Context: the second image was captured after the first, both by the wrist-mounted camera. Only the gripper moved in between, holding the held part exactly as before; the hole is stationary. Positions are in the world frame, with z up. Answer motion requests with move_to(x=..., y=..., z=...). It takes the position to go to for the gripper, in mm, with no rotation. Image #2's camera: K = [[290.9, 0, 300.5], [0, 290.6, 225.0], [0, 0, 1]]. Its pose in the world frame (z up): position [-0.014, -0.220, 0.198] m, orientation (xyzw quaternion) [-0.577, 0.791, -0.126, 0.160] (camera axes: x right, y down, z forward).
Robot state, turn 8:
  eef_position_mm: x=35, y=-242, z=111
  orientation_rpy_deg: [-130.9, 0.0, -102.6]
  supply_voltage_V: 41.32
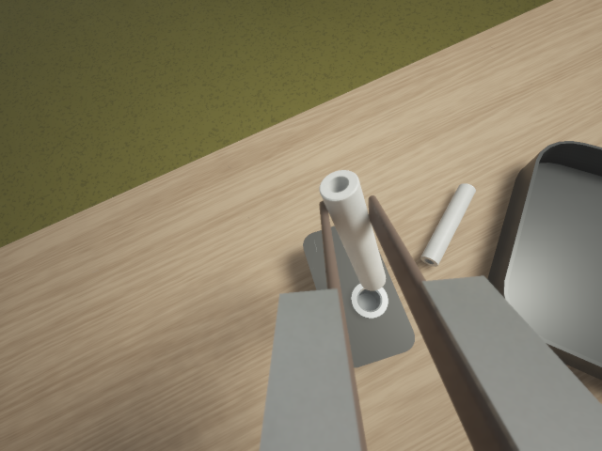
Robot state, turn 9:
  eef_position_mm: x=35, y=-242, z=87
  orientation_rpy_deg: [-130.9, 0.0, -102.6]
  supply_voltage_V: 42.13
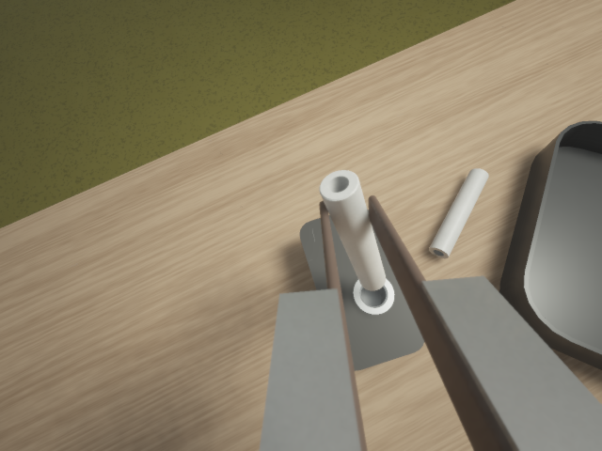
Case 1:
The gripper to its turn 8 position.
move_to(x=35, y=-242, z=111)

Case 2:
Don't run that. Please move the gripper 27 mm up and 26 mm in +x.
move_to(x=61, y=-242, z=114)
